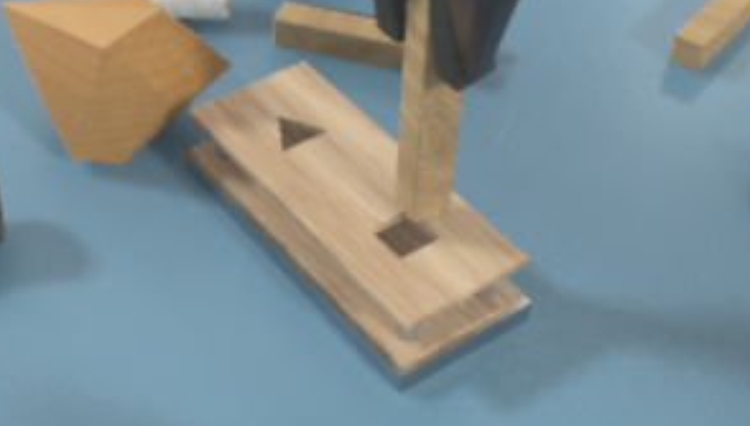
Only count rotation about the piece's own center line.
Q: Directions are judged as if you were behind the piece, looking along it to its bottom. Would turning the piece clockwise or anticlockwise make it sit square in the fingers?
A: anticlockwise
